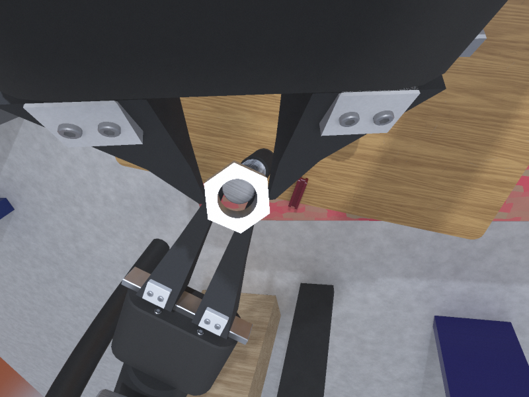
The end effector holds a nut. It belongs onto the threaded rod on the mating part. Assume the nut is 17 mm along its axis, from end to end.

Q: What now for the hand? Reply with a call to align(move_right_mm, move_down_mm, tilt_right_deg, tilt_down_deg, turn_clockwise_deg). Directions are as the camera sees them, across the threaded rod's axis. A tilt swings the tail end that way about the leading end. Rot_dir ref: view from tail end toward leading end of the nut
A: align(-0.1, -2.1, -12, 3, 0)

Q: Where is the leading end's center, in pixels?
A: [237, 193]

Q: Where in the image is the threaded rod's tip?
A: [238, 188]

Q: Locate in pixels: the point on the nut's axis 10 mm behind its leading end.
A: [237, 196]

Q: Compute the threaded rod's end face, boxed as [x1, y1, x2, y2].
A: [222, 172, 253, 203]

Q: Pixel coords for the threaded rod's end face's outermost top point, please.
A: [237, 172]

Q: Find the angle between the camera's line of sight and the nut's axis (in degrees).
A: 10

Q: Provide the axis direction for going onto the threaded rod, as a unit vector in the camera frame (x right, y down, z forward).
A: [0.12, -0.24, 0.96]

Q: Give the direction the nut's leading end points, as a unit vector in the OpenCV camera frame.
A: [-0.09, -0.19, 0.98]

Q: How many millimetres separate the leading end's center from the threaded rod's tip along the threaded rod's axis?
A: 4 mm

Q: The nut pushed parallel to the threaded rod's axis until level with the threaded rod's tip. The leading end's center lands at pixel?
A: [238, 191]

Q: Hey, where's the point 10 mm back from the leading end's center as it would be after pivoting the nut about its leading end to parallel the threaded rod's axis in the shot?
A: [233, 197]

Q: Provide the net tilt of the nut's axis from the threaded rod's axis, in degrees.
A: 12
